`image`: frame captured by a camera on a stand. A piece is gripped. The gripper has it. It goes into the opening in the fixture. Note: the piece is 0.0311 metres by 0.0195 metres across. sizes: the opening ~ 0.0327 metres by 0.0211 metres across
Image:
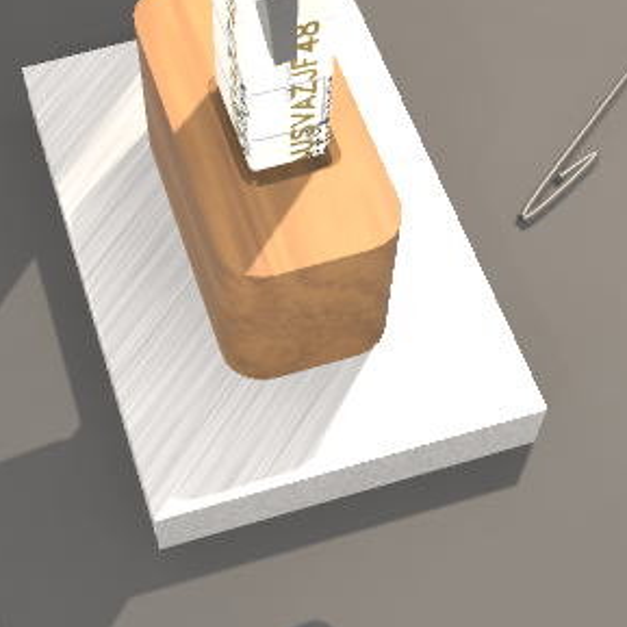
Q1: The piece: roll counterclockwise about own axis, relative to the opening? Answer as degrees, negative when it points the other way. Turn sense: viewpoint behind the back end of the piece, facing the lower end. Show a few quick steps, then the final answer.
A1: Across its lower end, its midline runs from [232, 123] to [309, 103]
Matched to the opening, that would run from [232, 123] to [309, 103]
So it's rolled about 0°
Final answer: 0
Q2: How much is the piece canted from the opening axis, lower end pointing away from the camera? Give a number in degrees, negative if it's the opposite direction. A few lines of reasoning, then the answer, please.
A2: If it were straight, the piece would be seen about 40° from end-on
It's seen about 40° from end-on
Its back end leans 40 - 40 = 0°
Final answer: 0
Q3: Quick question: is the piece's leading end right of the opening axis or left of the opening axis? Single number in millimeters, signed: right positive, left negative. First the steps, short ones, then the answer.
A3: Lower end at [270, 113], opening at [272, 119]
Gap along the axis ≈ 1.7 mm
Pushed straight in, it lands at [270, 117]
Its miss has a component of 2.1 px left
Scale that way ≈ 4.11 px/mm
Offset = 2.1 / 4.11 = 0.5 mm
Final answer: -0.5
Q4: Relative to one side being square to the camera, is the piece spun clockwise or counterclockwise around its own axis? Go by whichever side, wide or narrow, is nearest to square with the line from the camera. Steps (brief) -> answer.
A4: Across its lower end, its midline runs from [232, 123] to [309, 103]
Square to the camera, that would run from [230, 113] to [311, 113]
So it's rolled about 18° counterclockwise
Final answer: counterclockwise
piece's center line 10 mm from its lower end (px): [270, 86]
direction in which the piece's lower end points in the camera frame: [0.04, 0.49, 0.87]
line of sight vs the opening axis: 39°
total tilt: 0°
